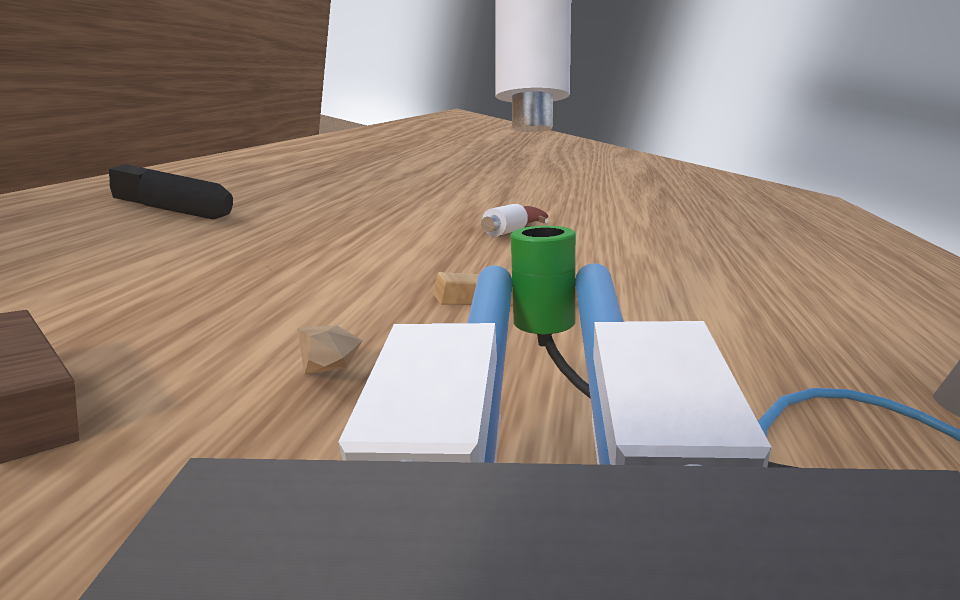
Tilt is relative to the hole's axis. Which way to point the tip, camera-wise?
Away from the camera.

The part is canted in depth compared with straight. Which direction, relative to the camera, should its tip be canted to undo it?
Away from the camera

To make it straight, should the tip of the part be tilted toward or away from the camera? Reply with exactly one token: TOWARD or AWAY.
AWAY

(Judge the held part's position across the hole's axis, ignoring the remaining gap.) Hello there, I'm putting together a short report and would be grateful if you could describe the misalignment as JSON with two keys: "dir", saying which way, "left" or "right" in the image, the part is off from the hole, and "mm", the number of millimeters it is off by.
{"dir": "left", "mm": 2}

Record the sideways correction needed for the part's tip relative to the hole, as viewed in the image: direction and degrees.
Right, 2°

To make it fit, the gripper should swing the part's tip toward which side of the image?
Right

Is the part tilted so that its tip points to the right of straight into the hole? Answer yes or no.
no
